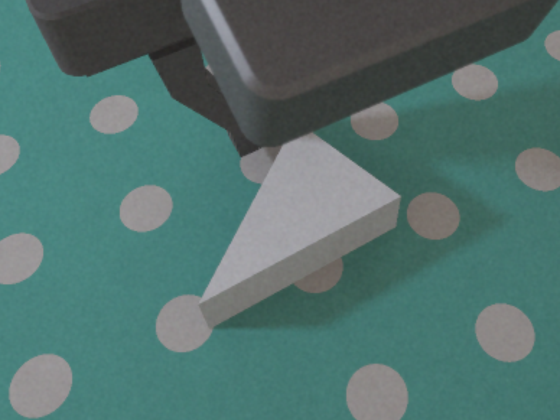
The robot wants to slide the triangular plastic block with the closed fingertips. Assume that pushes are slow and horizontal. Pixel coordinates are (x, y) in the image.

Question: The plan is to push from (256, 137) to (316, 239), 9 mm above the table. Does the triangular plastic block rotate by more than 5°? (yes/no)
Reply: yes
